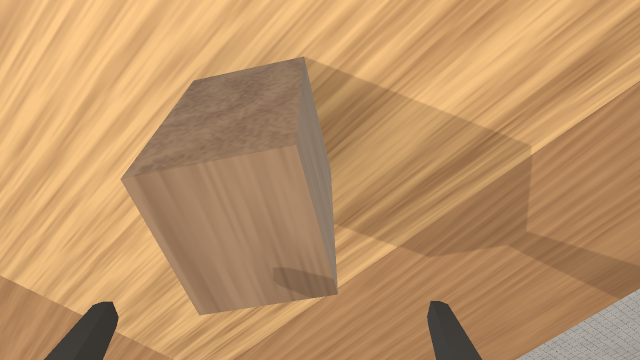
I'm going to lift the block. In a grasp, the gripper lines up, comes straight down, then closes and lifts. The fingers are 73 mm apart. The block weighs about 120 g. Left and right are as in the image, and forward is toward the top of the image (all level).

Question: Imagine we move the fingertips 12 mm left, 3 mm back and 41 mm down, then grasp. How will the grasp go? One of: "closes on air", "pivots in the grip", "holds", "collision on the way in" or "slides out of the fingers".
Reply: holds
